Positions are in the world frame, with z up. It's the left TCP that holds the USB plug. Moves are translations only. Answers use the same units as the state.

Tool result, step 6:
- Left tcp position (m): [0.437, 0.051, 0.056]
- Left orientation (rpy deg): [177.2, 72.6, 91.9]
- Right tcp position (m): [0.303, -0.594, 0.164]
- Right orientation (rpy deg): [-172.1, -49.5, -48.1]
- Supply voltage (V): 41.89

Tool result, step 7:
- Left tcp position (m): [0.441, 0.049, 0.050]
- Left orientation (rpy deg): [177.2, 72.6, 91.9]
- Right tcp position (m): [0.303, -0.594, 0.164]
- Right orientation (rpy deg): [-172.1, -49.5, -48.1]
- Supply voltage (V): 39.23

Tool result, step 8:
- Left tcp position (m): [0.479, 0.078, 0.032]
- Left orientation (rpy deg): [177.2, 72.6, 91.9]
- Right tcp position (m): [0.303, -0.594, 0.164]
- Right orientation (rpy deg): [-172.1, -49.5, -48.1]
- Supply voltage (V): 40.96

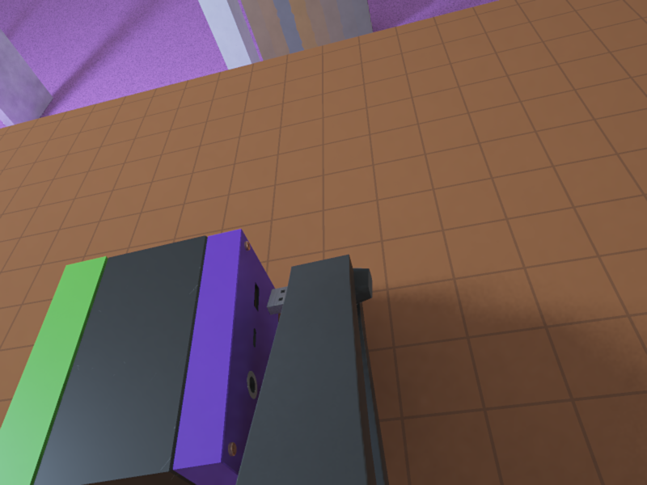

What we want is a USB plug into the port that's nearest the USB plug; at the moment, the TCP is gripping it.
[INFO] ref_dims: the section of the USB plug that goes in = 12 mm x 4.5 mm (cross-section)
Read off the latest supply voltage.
40.96 V

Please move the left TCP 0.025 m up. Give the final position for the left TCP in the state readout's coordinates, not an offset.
[0.479, 0.078, 0.057]

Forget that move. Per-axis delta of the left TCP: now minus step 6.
[0.042, 0.027, -0.024]
